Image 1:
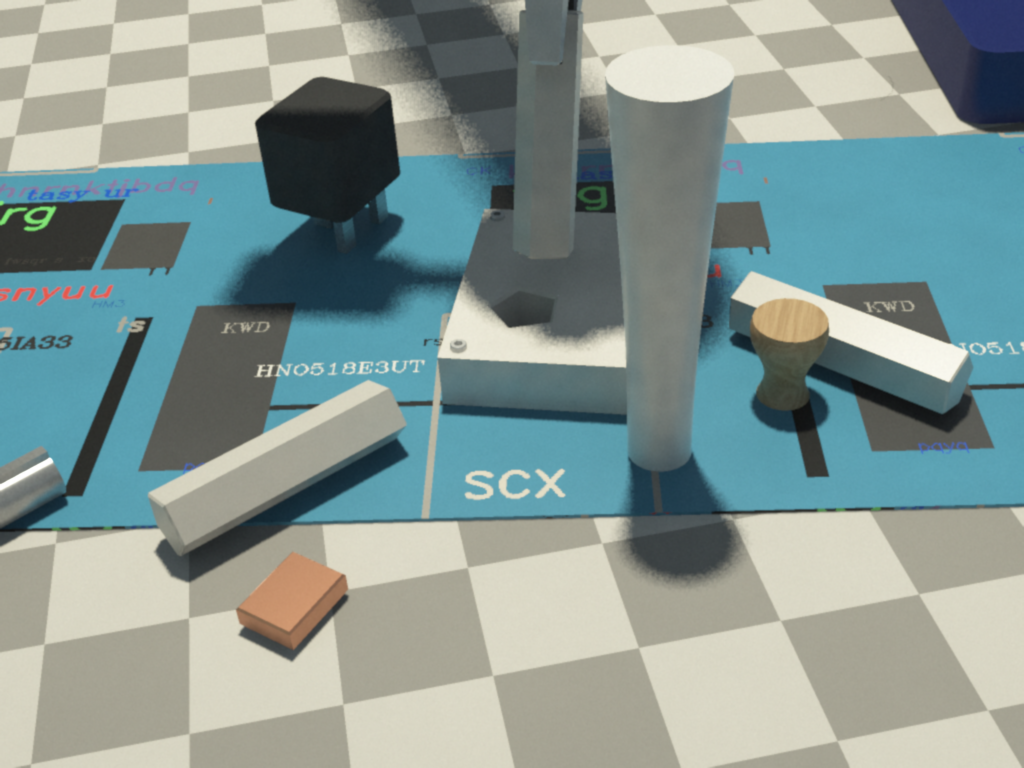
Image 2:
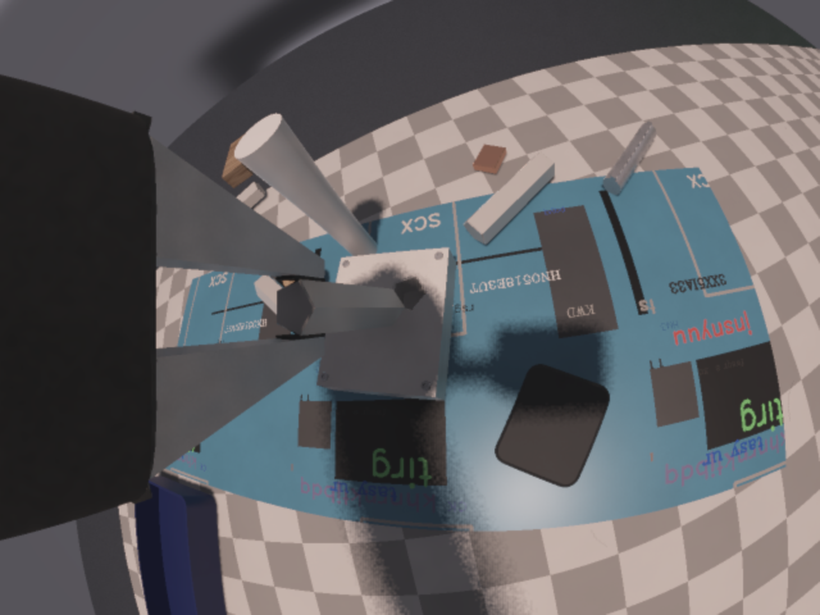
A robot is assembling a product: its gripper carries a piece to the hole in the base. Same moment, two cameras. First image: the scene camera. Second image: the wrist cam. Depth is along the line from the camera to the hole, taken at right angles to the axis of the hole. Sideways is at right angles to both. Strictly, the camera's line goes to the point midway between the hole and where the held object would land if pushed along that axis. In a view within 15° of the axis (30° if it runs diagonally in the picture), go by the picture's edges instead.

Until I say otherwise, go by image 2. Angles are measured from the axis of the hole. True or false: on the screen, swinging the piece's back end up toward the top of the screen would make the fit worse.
False
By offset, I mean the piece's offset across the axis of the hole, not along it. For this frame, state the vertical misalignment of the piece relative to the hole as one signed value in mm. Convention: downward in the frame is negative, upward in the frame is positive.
-14 mm
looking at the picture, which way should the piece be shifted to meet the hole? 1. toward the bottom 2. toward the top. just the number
2
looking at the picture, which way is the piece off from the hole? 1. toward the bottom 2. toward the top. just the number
1
